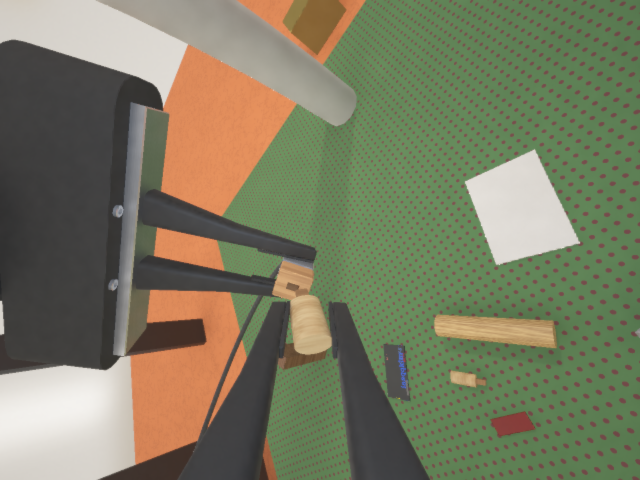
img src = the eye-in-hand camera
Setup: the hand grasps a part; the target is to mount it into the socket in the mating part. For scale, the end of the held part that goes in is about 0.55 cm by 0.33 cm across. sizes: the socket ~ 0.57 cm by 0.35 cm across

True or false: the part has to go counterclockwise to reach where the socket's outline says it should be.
False.

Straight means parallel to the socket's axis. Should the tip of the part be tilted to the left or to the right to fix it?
The tip should be tilted to the right.

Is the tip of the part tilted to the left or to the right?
The tip is tilted to the left.

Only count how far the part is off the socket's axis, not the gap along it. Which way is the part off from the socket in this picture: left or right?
right

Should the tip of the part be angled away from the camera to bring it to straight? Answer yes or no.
yes
